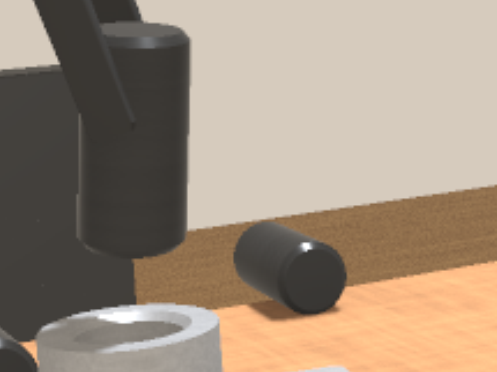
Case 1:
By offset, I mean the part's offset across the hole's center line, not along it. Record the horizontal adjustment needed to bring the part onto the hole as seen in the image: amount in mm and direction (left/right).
2 mm left
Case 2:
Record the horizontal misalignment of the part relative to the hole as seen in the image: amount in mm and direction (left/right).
2 mm right
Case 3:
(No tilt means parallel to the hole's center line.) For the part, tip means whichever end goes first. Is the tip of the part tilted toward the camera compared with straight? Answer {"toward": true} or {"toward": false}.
{"toward": false}
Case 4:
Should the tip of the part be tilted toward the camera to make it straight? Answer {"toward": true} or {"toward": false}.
{"toward": true}
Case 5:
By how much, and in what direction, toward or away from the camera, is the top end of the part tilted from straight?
7.1° toward the camera
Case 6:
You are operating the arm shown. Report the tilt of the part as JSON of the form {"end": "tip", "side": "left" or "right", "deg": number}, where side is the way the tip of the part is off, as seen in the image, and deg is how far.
{"end": "tip", "side": "left", "deg": 4.9}
